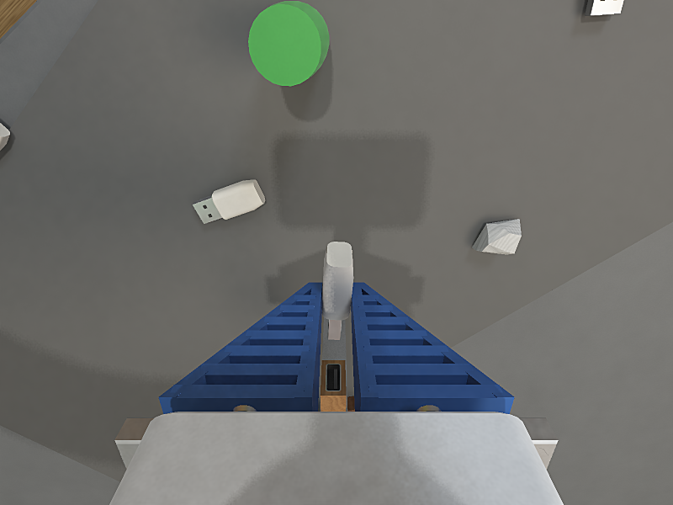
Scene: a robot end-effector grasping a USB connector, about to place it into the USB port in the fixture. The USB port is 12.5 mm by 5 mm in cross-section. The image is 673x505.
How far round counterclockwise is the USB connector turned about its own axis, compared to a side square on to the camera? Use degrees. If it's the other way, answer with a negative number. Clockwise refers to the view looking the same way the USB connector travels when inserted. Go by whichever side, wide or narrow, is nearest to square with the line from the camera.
+2.8
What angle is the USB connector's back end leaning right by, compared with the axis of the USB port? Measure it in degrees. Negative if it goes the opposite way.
+2.9
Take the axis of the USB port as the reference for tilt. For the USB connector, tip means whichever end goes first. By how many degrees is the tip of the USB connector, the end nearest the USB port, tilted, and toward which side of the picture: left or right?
2.9° to the left
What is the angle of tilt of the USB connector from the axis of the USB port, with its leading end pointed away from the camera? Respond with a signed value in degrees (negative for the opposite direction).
+8.0
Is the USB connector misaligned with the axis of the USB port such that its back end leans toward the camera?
Yes
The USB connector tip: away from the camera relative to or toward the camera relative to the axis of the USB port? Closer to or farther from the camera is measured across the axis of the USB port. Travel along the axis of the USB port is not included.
Away
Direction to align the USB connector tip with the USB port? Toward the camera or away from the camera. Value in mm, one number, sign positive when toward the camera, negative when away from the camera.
+5.1
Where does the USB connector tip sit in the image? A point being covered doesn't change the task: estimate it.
[334, 327]
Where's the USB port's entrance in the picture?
[333, 377]
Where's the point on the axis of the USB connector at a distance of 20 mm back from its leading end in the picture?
[336, 288]
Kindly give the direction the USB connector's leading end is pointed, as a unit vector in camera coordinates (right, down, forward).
[-0.05, 0.77, 0.63]
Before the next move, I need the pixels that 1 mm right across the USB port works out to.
2.6
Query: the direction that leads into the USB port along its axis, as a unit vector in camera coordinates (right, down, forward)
[0.00, 0.86, 0.52]
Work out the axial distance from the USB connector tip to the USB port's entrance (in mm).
20.8
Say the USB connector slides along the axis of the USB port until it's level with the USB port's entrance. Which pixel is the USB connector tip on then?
[334, 366]
